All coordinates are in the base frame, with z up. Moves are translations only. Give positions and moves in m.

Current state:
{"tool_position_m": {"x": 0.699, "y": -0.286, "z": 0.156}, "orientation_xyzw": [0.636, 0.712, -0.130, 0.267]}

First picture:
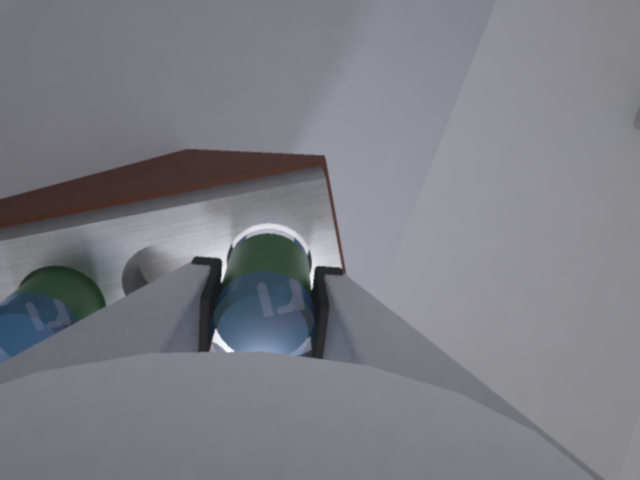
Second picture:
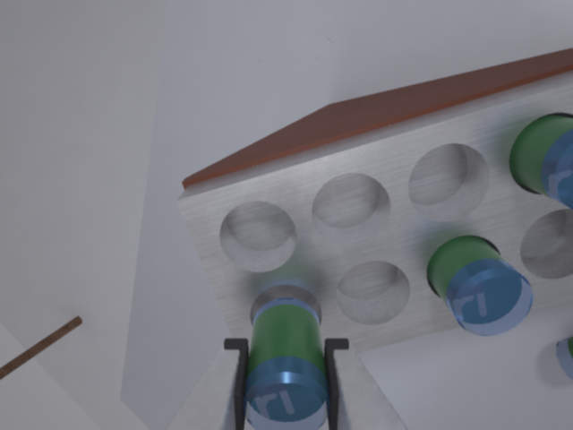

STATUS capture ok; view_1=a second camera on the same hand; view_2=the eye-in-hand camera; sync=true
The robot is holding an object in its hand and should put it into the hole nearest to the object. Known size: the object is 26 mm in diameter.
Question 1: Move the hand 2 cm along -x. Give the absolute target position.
{"x": 0.679, "y": -0.286, "z": 0.156}
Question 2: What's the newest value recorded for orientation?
[0.636, 0.712, -0.130, 0.267]
